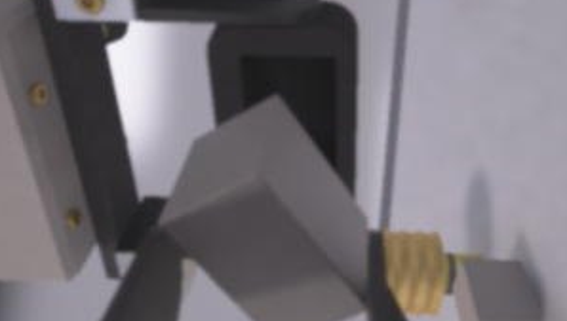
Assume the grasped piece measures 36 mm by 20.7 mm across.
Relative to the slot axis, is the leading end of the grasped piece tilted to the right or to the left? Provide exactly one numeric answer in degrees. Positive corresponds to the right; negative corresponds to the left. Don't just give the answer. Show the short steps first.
Leading end at [285, 179]
20 mm back along its center line: [274, 239]
If it were straight, that would be at [274, 240]
The difference has a component of 0.0 px to the left
At about 5.33 px/mm, that's 0.0 / 5.33 = 0.0 mm
Its tail end leans asin(0.0 / 20) = 0° that way
=> 0
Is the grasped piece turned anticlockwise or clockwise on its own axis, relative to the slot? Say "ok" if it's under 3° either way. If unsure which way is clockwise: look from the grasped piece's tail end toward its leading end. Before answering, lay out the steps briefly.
Across its leading end, its midline runs from [245, 199] to [325, 159]
Matched to the slot, that would run from [236, 179] to [333, 180]
So it's rolled about 32° anticlockwise
=> Anticlockwise
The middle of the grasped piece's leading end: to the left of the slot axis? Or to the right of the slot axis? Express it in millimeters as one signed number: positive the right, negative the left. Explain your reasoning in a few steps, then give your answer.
Leading end at [285, 179], slot at [291, 128]
Gap along the axis ≈ 17.1 mm
Pushed straight in, it lands at [292, 138]
Its miss has a component of 3.0 px to the right
Scale that way ≈ 4.25 px/mm
Offset = 3.0 / 4.25 = 0.7 mm
=> 0.7
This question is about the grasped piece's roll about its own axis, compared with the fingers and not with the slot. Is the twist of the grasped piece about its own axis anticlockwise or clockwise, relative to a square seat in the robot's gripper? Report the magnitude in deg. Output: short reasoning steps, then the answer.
Across its leading end, its midline runs from [245, 199] to [325, 159]
Square in the fingers, that would run from [236, 179] to [333, 180]
So it's rolled about 32° anticlockwise
=> Anticlockwise, 32°
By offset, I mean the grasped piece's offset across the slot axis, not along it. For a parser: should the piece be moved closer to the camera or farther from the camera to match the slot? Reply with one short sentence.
It should be moved closer to the camera.
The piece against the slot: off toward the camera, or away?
away
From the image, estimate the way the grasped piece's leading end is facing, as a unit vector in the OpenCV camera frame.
[-0.02, -0.53, 0.85]
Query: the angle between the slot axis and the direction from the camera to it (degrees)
31°
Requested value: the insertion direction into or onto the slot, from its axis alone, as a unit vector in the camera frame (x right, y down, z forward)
[-0.02, -0.54, 0.84]
